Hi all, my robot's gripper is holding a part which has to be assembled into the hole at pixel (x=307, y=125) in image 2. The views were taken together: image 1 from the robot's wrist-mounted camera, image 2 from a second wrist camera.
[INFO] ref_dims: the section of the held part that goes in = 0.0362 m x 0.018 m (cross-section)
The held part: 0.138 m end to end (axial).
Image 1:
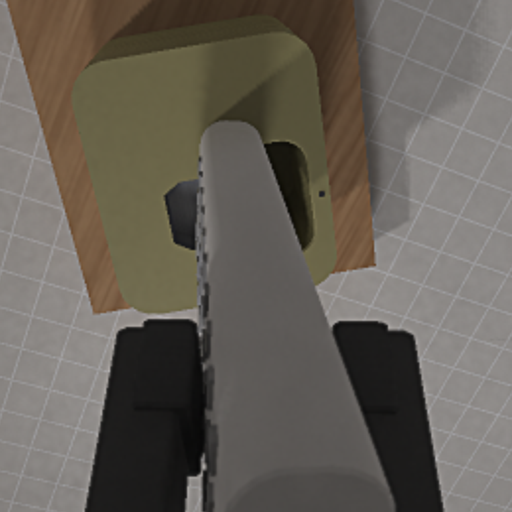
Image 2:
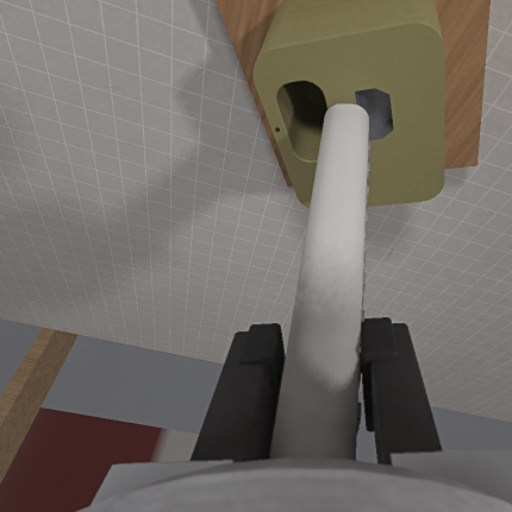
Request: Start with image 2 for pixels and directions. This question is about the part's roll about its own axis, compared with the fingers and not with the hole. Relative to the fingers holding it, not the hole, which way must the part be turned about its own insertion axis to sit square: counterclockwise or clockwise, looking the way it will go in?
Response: Counterclockwise
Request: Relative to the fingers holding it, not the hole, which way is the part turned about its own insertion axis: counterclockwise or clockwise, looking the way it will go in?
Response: Clockwise
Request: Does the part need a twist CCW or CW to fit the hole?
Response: It needs a 12° twist CCW.
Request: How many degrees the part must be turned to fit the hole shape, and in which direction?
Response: 12° counterclockwise
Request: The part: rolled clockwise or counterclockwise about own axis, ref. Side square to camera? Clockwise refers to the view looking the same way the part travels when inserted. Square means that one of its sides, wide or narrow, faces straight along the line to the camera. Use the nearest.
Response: Counterclockwise
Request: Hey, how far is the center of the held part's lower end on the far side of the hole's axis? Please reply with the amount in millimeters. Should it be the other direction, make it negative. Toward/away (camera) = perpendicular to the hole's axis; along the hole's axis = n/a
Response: 4.5
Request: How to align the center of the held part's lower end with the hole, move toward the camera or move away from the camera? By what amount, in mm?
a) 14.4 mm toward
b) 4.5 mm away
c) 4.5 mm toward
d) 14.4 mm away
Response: c
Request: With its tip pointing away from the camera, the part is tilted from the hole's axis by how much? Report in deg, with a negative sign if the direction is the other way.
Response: 0
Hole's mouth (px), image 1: (280, 200)
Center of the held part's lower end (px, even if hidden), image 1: (229, 179)
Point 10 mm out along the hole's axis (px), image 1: (284, 213)
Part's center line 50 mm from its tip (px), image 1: (241, 251)
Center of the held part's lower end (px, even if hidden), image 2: (345, 142)
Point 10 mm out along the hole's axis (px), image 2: (304, 139)
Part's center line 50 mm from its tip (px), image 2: (337, 230)
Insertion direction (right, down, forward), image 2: [0.09, -0.77, 0.63]
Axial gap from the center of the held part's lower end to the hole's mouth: 1.2 mm
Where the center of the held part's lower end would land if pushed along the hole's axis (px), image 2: (346, 140)
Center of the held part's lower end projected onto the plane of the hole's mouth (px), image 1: (228, 178)
